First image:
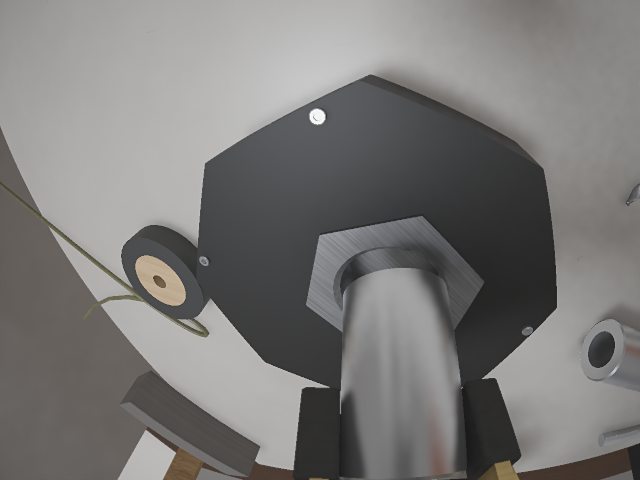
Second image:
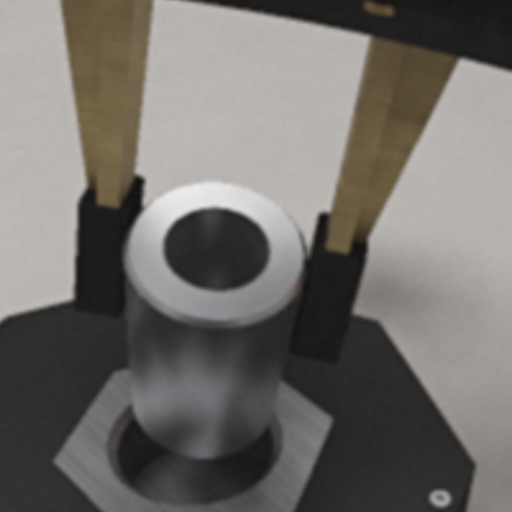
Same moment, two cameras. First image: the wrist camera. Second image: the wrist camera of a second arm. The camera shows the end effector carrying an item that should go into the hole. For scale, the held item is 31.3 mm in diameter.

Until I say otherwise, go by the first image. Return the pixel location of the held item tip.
(395,297)
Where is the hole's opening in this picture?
(390,295)
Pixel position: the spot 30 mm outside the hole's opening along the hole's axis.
(380,370)
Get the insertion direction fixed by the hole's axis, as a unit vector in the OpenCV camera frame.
[0.24, -0.55, 0.80]
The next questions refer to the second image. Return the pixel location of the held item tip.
(203,392)
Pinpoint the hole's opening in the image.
(194,439)
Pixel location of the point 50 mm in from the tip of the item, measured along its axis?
(216,252)
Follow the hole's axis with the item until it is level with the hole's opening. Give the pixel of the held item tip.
(206,418)
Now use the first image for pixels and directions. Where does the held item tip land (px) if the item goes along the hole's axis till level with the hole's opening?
(396,280)
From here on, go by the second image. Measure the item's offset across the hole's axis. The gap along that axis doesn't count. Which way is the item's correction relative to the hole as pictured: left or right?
Left
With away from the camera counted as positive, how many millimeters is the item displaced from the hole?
6.1 mm
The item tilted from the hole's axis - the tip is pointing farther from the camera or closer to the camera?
Farther
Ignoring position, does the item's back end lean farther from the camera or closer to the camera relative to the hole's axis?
Closer
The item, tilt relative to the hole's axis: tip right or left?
Left
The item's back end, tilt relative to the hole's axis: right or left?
Right
